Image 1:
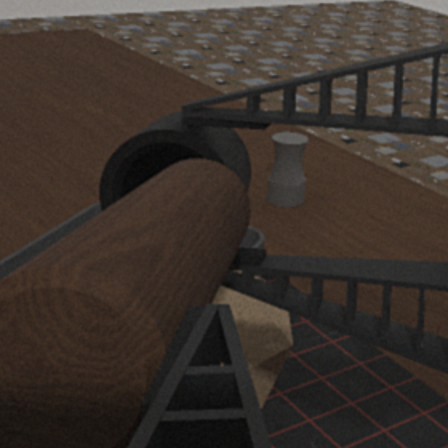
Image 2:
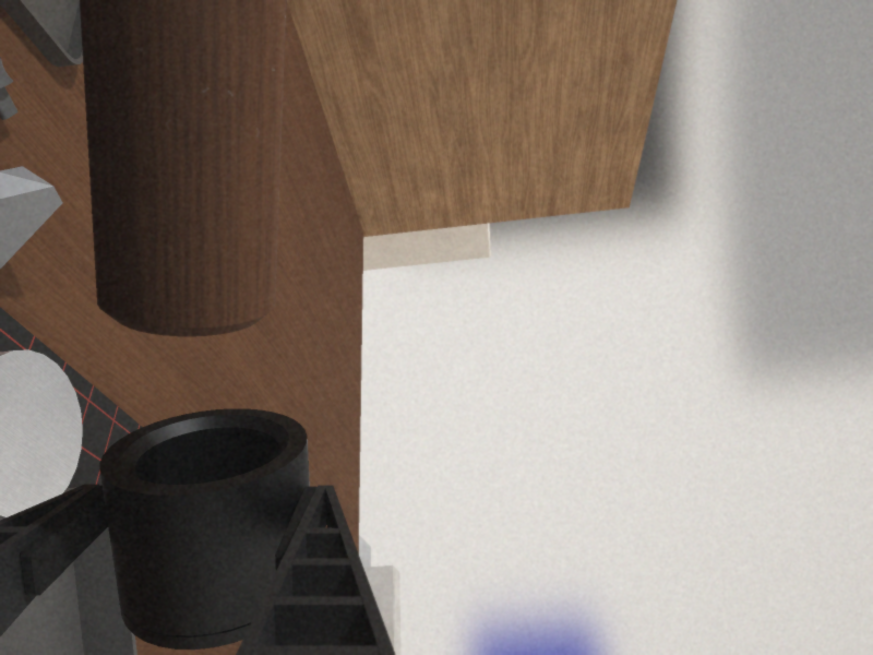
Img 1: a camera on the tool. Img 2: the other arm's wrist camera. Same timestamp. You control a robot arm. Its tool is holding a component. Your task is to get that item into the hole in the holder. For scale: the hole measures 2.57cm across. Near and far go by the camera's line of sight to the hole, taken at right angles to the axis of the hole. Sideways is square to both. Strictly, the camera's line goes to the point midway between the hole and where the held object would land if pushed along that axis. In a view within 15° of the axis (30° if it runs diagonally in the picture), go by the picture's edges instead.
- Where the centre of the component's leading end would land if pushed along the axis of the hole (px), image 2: x=207, y=485
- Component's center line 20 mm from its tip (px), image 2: x=189, y=180
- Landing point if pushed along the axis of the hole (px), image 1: x=222, y=180
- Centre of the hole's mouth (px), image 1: x=166, y=195
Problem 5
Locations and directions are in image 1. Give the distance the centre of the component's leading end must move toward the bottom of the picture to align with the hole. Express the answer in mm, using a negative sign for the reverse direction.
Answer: 4.2
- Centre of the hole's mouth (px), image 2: x=208, y=445
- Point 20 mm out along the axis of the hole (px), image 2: x=198, y=344
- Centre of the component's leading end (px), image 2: x=190, y=312
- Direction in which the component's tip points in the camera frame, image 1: [-0.09, -0.04, 0.99]
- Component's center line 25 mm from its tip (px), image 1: x=181, y=229
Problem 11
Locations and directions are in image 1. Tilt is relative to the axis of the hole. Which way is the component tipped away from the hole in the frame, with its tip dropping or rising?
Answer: dropping
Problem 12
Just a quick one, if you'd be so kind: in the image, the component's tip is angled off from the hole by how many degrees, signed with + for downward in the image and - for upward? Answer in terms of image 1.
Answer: +6°
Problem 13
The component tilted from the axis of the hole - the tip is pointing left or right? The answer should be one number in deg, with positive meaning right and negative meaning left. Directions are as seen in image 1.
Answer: -4
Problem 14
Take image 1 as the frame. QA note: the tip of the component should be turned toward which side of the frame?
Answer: Right
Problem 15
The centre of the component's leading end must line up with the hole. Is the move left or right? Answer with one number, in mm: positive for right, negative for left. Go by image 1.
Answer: -15.3
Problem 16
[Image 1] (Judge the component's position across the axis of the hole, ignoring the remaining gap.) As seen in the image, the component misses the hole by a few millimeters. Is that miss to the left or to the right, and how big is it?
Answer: To the right, 15.3 mm
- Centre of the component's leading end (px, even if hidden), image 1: x=198, y=209
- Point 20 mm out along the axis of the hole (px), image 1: x=146, y=215
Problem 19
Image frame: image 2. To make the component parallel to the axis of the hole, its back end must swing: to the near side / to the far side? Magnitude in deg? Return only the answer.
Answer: Far side, 6 degrees
